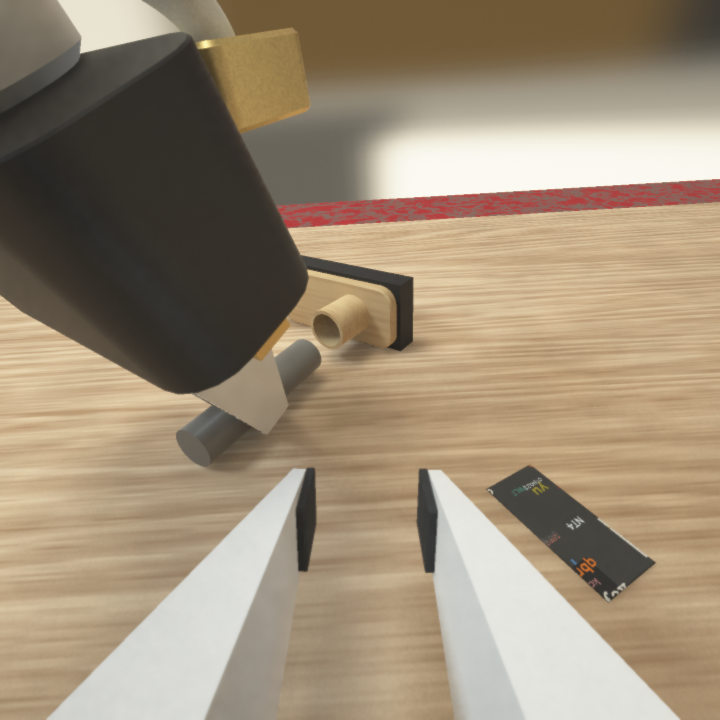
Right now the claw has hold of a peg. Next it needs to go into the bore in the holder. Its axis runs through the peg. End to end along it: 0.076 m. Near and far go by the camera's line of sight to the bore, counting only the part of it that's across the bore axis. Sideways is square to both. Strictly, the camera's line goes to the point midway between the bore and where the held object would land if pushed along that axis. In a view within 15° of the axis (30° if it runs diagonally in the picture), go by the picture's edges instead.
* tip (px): x=307, y=354
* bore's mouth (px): x=326, y=330
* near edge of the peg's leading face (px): x=316, y=347
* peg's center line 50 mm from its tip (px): x=239, y=410
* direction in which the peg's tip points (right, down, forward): [0.48, -0.48, 0.73]
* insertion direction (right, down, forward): [0.59, -0.44, 0.68]
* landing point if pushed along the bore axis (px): x=323, y=343
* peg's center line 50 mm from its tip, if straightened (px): x=229, y=405
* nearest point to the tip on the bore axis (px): x=308, y=341
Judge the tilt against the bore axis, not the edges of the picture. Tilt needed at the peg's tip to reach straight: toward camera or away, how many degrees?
Toward, 5°
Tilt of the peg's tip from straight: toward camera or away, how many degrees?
Away, 5°
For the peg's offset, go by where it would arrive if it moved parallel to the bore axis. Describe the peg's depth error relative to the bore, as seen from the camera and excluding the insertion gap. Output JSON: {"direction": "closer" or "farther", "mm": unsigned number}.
{"direction": "farther", "mm": 7}
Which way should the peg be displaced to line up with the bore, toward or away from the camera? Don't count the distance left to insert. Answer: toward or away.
toward
